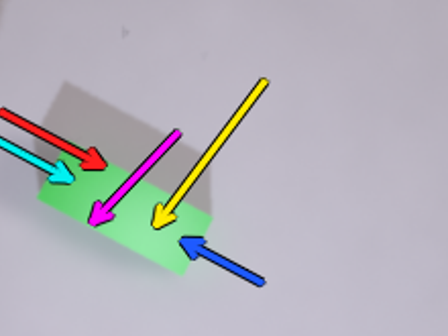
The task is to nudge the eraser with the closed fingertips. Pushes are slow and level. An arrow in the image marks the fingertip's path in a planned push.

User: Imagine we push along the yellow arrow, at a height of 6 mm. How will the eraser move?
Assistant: It slides, and turns clockwise by about 30° (seen from above).
